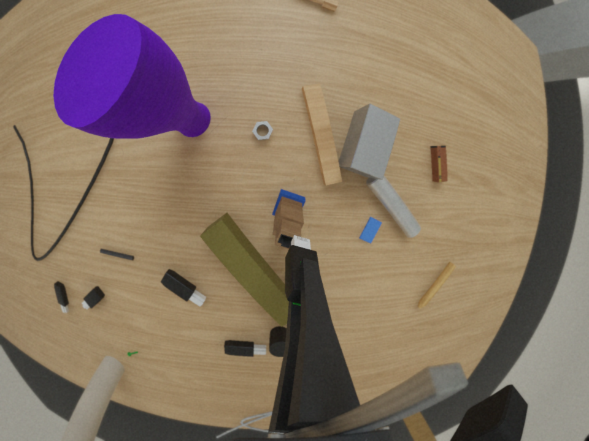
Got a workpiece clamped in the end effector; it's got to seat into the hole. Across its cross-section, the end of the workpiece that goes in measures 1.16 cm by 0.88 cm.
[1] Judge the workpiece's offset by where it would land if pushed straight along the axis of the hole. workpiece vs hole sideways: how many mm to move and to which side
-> 9 mm, left

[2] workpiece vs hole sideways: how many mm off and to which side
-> 9 mm, right

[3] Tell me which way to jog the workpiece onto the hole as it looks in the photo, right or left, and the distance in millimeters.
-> Left, 9 millimeters

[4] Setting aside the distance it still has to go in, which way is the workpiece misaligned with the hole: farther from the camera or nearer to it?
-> Nearer

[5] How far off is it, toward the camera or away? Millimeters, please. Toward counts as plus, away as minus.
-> +5 mm
